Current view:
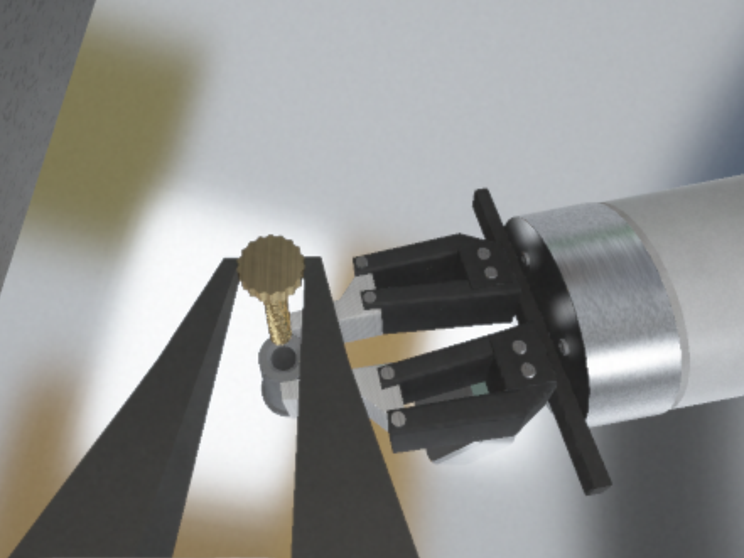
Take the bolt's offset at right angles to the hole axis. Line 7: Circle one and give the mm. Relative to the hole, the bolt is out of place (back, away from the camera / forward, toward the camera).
Back, away from the camera, 3.6 mm

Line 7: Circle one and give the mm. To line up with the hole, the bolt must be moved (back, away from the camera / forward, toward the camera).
Forward, toward the camera, 3.6 mm

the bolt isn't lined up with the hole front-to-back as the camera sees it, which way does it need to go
forward, toward the camera
